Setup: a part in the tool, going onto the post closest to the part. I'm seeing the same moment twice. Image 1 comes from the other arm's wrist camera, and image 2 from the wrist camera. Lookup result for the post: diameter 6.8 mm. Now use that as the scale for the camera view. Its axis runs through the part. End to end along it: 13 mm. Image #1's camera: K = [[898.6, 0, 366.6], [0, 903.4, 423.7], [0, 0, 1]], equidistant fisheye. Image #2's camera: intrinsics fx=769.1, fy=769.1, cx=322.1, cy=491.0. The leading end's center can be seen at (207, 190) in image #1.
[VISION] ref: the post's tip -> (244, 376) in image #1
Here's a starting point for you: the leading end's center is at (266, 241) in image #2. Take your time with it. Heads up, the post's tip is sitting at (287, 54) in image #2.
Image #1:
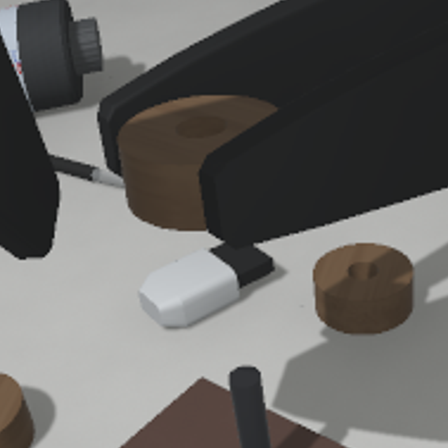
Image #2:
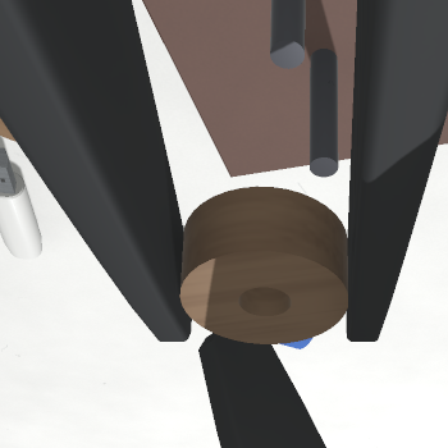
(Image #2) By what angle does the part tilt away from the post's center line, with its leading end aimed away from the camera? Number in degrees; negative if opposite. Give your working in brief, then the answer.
Leading end at (266, 241)
10 mm back along its center line: (265, 289)
If it were straight, that would be at (265, 291)
The difference has a component of 1.2 px towards the camera
At about 3.02 px/mm, that's 1.2 / 3.02 = 0.4 mm
Its rear end leans asin(0.4 / 10) = 2° that way, so its leading end points away from the camera
So: 2
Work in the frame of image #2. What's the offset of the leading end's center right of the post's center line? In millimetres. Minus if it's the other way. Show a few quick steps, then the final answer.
Leading end at (266, 241), post at (287, 54)
Gap along the axis ≈ 42.3 mm
Pushed straight on, it lands at (270, 54)
Its miss has a component of 16.7 px left
Scale that way ≈ 5.12 px/mm
Offset = 16.7 / 5.12 = 3.3 mm
So: -3.3
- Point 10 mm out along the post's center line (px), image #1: (238, 338)
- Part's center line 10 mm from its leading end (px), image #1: (202, 140)
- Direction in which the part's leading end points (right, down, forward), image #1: [0.00, 0.73, 0.68]
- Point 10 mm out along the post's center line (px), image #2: (286, 96)
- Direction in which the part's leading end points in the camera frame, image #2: [-0.01, -0.95, 0.32]
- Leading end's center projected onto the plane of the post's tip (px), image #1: (235, 368)
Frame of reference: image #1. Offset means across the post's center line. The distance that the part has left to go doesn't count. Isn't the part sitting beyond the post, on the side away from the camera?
Yes
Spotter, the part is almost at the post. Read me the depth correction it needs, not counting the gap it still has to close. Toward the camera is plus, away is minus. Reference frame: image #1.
+2.9 mm
